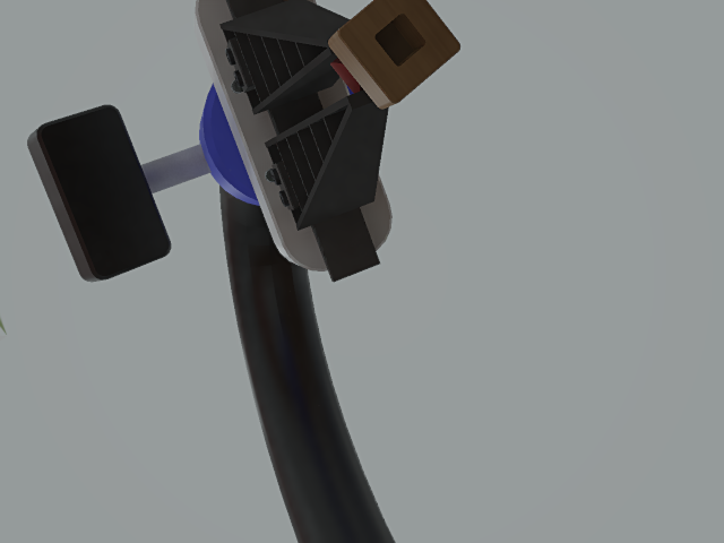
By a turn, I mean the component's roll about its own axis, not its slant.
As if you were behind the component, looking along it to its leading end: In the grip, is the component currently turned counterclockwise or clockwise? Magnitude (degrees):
Clockwise, 19.6°
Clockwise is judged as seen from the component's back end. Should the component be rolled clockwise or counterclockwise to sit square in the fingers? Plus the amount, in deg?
Counterclockwise, 19.6°
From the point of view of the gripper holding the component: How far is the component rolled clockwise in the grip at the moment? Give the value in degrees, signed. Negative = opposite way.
19.6
